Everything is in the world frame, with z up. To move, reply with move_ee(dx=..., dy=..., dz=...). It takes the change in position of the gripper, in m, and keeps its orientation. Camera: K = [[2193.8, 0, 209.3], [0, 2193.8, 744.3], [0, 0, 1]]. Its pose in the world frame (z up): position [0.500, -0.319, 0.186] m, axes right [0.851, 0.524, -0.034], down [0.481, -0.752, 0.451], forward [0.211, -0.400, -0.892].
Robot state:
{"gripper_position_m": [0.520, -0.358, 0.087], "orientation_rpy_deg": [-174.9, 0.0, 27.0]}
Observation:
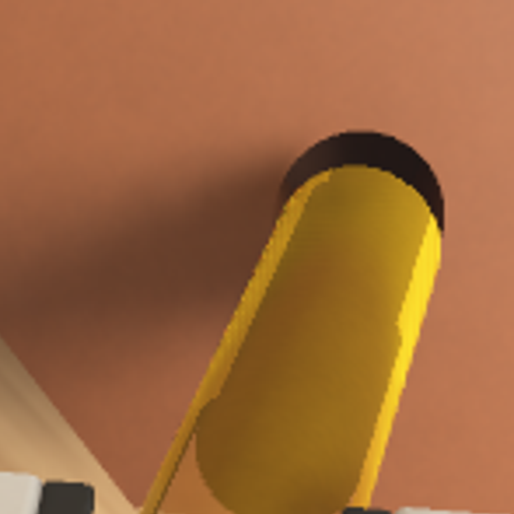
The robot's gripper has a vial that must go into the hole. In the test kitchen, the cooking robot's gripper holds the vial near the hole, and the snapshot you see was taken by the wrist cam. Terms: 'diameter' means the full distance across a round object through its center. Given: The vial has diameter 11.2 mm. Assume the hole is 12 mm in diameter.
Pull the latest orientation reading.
[-174.9, 0.0, 27.0]
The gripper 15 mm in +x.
move_ee(dx=0.015, dy=0.000, dz=0.000)
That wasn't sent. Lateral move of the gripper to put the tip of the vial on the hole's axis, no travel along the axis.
move_ee(dx=0.000, dy=0.000, dz=0.000)
